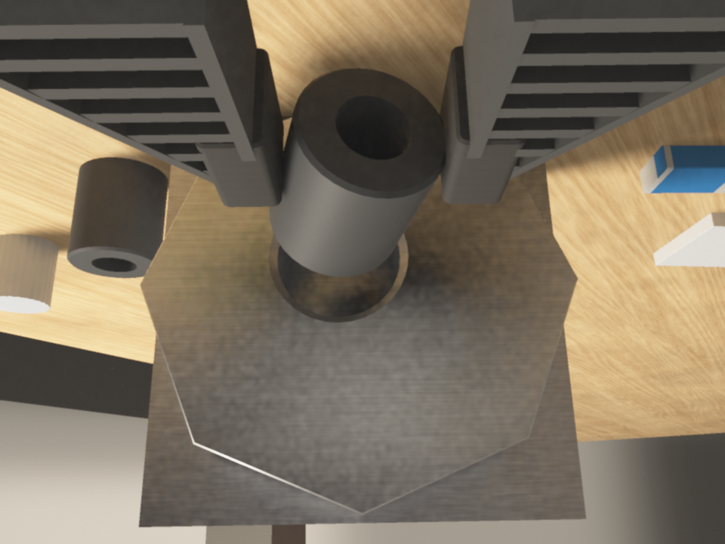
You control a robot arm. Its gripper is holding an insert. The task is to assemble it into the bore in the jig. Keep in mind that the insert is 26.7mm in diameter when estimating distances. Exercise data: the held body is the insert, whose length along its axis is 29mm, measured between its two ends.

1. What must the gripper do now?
Tilt the insert's tail end 16° left and 6° to the near side, pivoting on its leading end. Shift the insert 3.1 mm to the near side. Then slide it straight in.
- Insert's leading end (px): (335, 217)
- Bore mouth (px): (338, 255)
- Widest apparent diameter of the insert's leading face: 133 px
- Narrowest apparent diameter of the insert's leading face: 110 px
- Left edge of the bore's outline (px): (276, 261)
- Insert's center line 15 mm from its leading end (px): (353, 175)
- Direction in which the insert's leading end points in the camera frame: [-0.26, 0.45, 0.86]
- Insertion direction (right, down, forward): [0.00, 0.34, 0.94]
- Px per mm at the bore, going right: 4.6
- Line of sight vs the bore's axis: 21°
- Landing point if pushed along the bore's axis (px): (338, 241)
